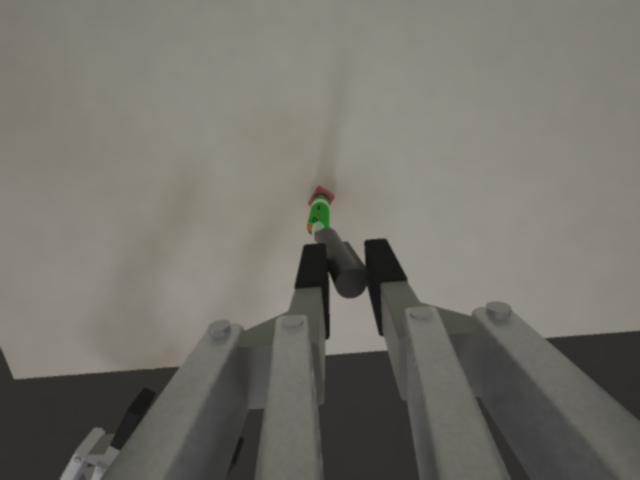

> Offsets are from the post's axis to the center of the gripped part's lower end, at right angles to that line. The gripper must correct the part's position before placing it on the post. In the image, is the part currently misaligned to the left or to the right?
To the right
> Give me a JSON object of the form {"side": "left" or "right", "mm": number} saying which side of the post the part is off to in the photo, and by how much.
{"side": "right", "mm": 4.9}
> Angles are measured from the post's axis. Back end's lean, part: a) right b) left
a
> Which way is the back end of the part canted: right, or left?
It's canted right.
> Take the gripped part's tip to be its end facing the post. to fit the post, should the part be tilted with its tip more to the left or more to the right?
right
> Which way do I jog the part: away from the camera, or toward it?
away
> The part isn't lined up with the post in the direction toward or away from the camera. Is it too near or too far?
Too near
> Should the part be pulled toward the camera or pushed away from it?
pushed
